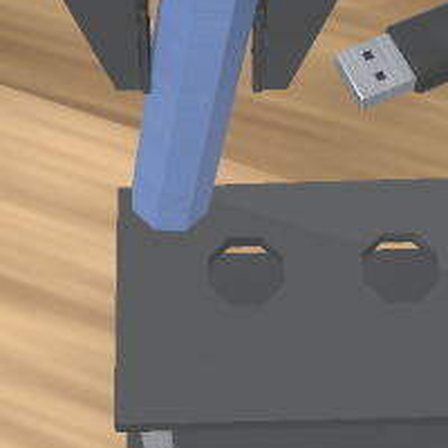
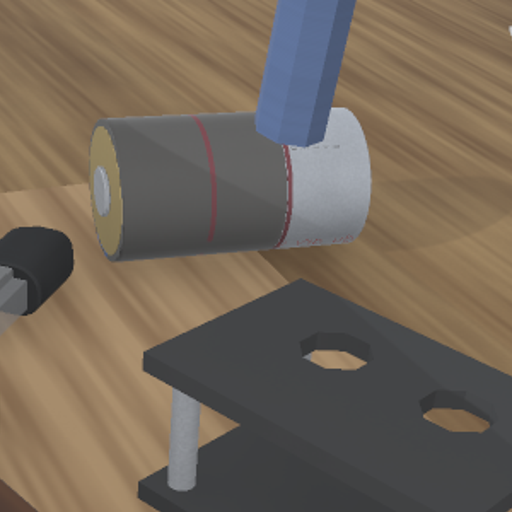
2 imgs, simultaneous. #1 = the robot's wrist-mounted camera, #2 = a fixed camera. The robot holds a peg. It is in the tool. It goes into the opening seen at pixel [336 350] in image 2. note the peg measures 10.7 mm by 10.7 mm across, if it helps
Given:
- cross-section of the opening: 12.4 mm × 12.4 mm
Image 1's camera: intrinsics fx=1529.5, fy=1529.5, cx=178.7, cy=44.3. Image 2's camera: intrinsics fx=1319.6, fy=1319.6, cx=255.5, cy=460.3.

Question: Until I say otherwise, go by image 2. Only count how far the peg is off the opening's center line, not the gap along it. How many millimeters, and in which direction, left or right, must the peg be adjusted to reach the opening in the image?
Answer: 12 mm, right
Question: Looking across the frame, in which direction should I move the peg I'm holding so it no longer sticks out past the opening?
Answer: To the right.
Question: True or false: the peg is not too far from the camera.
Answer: False
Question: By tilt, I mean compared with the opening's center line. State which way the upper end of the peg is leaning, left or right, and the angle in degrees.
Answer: Right, 6.1 degrees
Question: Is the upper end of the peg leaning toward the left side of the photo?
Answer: No
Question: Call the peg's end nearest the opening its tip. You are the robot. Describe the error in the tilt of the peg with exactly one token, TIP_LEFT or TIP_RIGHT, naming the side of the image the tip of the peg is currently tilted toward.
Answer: TIP_LEFT
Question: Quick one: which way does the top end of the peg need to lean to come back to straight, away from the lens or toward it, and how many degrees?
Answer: Away from the lens, 5.0°
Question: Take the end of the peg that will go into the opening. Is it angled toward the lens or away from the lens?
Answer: Away from the lens
